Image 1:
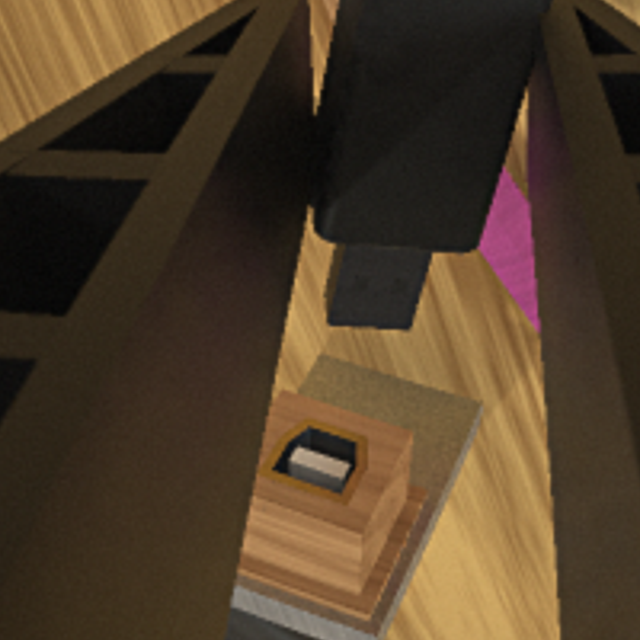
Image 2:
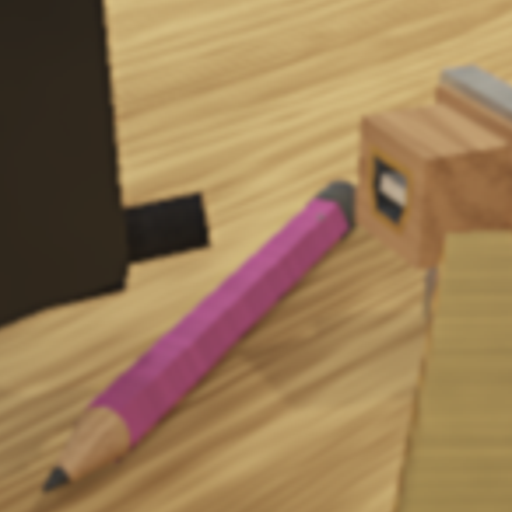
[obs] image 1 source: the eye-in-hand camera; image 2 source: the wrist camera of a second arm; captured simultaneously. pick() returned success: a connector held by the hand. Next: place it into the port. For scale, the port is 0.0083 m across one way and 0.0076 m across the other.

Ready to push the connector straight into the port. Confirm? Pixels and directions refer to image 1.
Not yet. Swing the connector's rear end 9 degrees to the left and 3 degrees nearer to the camera, pivoting on its tip. Twist it 27 degrees clockwise, as seen from its rear end. Move the connector 4 mm to the left. Then slide it straight in.
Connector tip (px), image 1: (364, 304)
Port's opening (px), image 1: (319, 458)
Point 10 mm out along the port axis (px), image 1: (320, 400)
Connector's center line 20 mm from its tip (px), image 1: (407, 134)
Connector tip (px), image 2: (201, 219)
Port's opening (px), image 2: (388, 191)
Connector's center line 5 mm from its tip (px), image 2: (163, 228)
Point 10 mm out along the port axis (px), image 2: (321, 204)
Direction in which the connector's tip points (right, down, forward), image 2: [0.93, -0.18, 0.31]
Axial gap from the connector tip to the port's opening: 25 mm
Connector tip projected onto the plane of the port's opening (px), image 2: (372, 188)
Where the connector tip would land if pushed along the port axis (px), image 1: (358, 461)
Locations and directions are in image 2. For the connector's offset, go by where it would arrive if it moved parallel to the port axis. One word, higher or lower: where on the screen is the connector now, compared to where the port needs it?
higher
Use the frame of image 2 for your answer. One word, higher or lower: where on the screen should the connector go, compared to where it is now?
lower
